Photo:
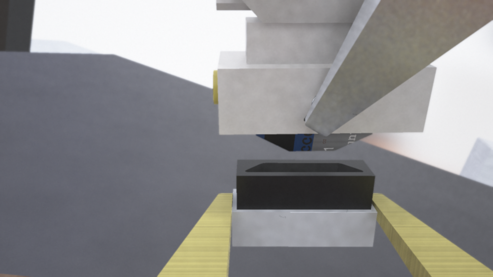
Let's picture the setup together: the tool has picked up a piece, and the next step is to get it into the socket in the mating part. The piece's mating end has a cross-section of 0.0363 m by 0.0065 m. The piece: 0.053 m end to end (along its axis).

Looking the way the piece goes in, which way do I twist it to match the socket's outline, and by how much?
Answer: Clockwise, 2°

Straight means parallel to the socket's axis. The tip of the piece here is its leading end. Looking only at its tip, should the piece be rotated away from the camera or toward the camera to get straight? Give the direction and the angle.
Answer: Toward the camera, 5°

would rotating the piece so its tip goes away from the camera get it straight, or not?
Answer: no

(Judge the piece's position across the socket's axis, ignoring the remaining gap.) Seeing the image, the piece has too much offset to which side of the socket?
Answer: The right

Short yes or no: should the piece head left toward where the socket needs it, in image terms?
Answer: Yes

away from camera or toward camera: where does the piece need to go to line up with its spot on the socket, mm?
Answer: toward camera, 3.1 mm

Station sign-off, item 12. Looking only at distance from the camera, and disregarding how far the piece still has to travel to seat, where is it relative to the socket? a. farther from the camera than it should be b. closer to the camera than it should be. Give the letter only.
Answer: a

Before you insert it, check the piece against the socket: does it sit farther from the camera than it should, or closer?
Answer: Farther
